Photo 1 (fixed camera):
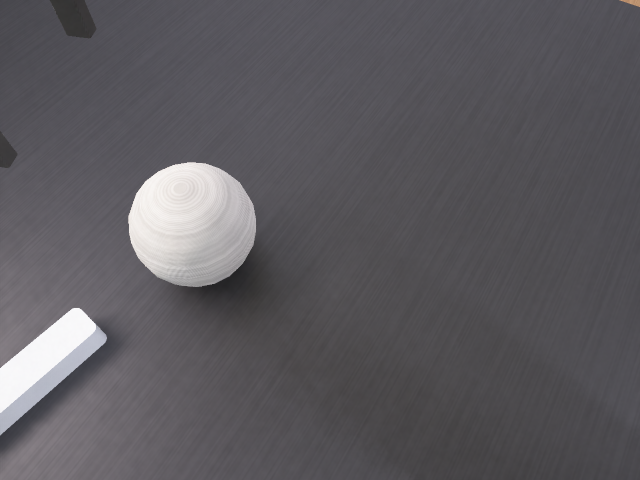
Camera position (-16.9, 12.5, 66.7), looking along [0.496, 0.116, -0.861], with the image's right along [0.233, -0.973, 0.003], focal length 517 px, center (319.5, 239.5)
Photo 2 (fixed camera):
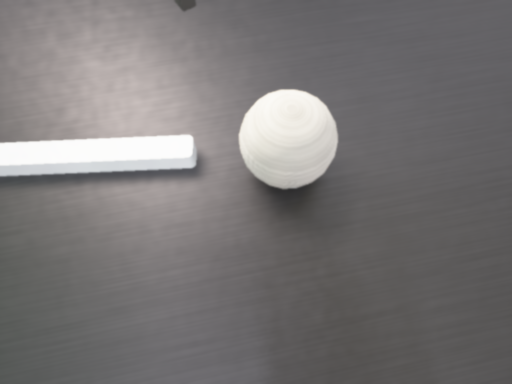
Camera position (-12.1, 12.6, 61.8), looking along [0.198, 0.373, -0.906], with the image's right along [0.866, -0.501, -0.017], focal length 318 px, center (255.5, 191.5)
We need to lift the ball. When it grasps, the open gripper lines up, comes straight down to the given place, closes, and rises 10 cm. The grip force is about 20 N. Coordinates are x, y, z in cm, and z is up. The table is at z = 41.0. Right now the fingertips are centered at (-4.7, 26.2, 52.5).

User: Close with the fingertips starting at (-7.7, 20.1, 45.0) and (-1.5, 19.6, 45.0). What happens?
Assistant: It slips out of the fingers as they lift.
